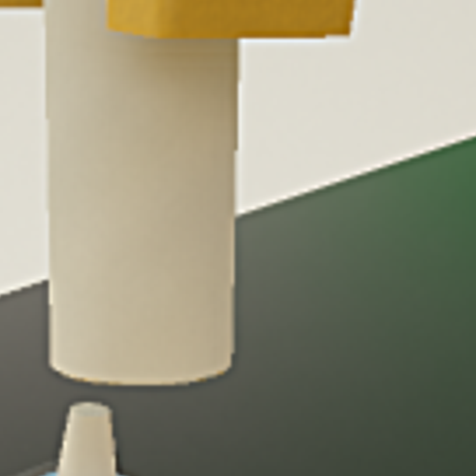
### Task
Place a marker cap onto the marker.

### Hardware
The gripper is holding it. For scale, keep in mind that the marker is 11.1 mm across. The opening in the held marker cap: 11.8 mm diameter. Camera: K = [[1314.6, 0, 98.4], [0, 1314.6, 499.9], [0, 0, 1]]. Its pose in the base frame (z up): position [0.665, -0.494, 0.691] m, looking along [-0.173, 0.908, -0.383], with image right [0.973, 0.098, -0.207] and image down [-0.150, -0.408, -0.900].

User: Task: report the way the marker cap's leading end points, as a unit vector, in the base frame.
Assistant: [-0.19, -0.10, -0.98]

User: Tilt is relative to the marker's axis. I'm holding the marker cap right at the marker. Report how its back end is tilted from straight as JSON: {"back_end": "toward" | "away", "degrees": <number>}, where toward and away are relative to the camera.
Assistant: {"back_end": "away", "degrees": 5}

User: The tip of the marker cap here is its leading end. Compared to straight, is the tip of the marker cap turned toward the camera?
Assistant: Yes

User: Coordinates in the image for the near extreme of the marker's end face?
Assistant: (89, 416)

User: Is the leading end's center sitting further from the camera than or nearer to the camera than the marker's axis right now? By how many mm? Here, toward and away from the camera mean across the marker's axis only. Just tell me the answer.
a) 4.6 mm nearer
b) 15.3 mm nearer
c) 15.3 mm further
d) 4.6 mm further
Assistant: d

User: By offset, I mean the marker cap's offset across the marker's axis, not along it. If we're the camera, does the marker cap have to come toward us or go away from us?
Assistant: toward us

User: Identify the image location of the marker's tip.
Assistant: (90, 409)

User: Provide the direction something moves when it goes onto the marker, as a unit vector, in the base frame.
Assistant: [-0.25, -0.01, -0.97]

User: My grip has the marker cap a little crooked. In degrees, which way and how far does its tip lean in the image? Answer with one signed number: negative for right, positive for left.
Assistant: -3°

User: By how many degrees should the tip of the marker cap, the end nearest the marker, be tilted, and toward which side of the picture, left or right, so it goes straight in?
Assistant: 3° to the left

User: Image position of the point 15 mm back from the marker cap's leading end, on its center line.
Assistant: (141, 186)

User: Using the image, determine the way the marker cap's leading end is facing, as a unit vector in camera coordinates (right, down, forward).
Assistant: [0.01, 0.95, 0.32]

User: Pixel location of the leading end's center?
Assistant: (141, 365)

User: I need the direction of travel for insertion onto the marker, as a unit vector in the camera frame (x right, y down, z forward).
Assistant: [-0.05, 0.91, 0.41]

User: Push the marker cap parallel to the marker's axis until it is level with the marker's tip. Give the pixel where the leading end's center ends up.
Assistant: (139, 394)

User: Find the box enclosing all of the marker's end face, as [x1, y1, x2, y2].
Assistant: [70, 403, 109, 416]

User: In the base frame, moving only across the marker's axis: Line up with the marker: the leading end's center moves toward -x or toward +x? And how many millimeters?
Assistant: 3.7 mm -x

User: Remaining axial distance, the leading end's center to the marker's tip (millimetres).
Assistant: 2.6 mm

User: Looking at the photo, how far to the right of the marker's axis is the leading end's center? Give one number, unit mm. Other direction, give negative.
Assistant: 4.1

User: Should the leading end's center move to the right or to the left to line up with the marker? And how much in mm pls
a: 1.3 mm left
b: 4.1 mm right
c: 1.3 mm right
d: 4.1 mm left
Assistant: d

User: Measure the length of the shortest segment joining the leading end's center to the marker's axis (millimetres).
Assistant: 6.2
